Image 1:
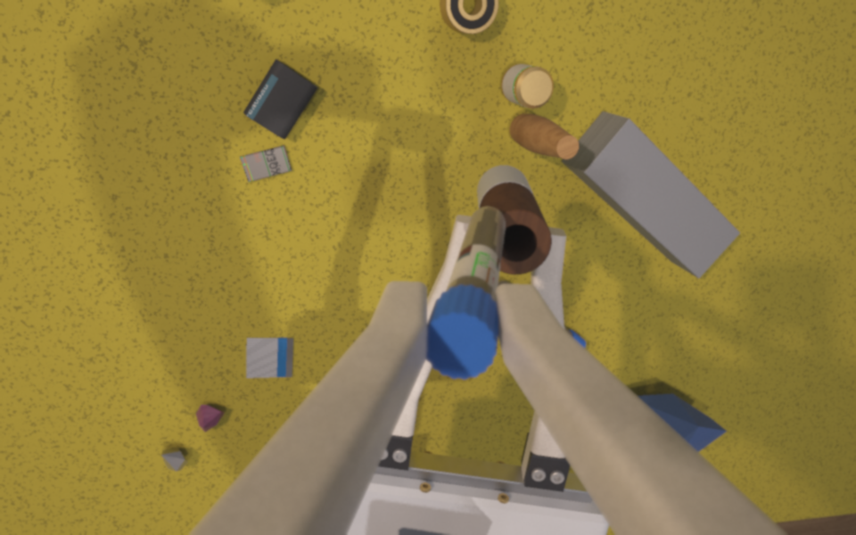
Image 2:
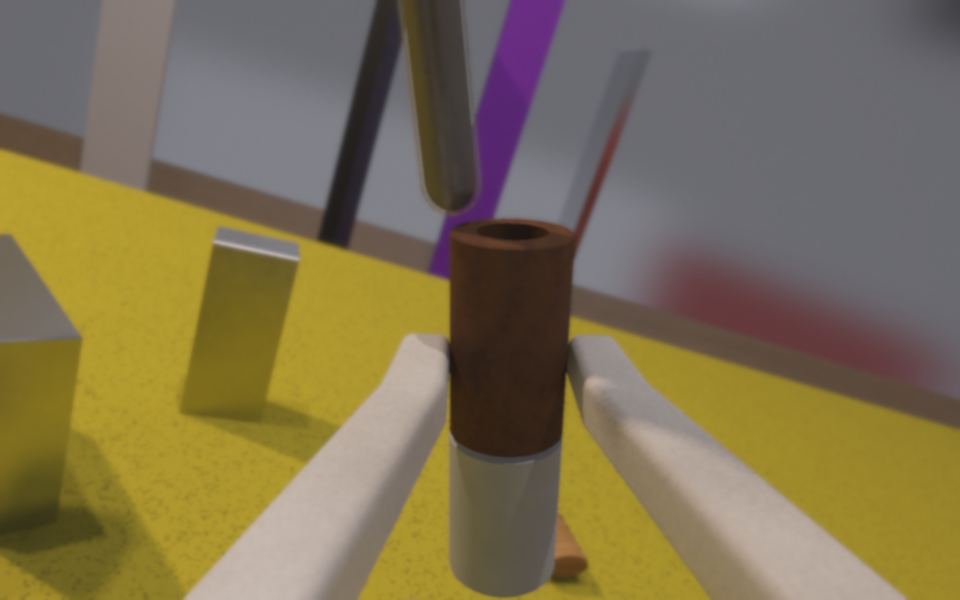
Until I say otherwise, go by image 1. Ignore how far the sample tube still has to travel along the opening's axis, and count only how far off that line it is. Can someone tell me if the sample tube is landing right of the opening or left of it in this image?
It's landing left of it.

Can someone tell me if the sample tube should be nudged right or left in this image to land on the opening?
It should be nudged right.

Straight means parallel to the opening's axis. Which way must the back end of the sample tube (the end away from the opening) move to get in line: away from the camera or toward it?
Away from the camera

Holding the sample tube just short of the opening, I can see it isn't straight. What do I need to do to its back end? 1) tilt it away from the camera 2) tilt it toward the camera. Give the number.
1

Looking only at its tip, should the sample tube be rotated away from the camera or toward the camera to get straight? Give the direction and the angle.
Toward the camera, 2°

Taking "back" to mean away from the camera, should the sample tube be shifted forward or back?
back

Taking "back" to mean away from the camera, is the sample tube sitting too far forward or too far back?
too far forward

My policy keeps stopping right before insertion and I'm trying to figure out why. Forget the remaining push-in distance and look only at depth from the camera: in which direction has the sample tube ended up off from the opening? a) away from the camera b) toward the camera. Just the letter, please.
b

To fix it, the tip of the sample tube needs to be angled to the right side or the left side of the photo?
It needs to be angled to the left side.

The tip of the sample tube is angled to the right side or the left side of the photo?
It is angled to the right side.

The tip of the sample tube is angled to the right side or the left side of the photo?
It is angled to the right side.
